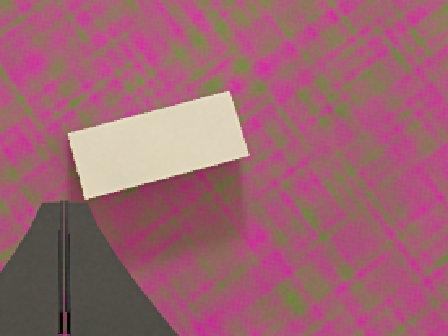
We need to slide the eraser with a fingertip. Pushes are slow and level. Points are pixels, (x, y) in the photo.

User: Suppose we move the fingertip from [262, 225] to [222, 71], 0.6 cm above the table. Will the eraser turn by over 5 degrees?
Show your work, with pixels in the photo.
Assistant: In the photo, it goes mostly up.
The center of mass is at [155, 145].
The push's line passes right of the center of mass.
Pushing up, right of the center of mass, turns it counterclockwise.
Answer: Yes
